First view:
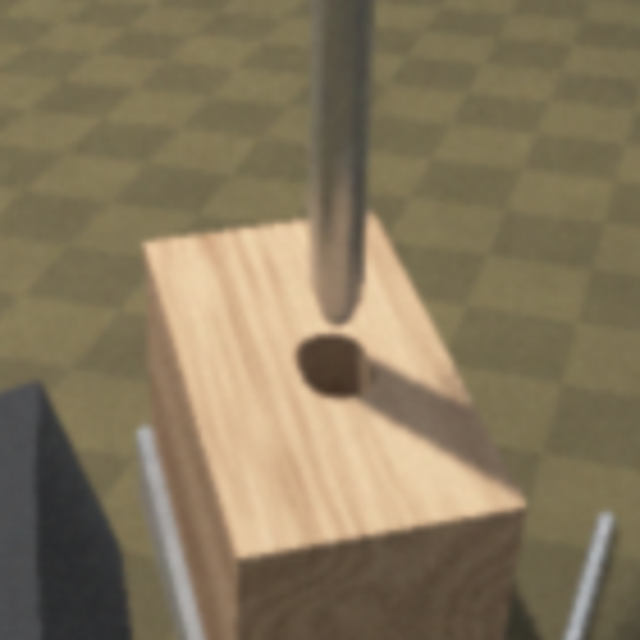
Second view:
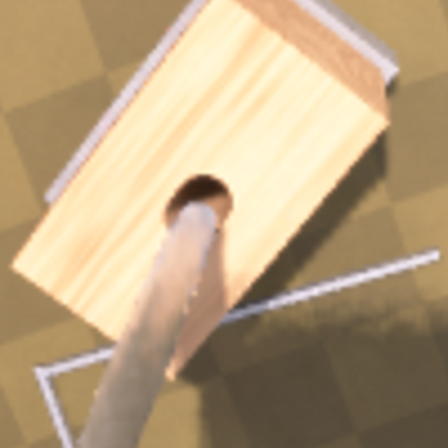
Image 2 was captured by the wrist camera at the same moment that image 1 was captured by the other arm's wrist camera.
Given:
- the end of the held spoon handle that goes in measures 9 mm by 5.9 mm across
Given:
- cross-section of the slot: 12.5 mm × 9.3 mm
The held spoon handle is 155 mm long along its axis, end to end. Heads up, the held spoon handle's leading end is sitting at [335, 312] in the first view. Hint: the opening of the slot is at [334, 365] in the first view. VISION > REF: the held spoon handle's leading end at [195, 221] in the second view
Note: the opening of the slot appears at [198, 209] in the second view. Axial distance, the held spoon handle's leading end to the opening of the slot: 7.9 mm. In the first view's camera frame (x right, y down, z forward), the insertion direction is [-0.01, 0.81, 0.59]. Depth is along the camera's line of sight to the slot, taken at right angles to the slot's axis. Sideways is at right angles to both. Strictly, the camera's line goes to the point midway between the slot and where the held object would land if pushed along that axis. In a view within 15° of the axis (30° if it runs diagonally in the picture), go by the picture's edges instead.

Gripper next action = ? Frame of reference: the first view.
It's lined up and straight, so slide it straight in.

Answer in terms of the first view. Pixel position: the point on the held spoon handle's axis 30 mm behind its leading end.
[340, 100]

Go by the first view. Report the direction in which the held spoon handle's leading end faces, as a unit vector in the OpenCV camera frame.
[0.01, 0.82, 0.58]

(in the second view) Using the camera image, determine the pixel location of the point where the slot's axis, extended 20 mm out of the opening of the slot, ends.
[182, 253]

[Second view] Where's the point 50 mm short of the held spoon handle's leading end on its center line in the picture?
[145, 346]

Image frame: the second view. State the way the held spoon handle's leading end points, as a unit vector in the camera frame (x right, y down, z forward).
[0.00, -0.39, 0.92]

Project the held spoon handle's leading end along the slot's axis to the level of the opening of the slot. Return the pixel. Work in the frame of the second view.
[200, 205]

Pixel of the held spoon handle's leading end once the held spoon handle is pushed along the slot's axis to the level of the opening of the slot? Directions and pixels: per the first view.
[332, 360]
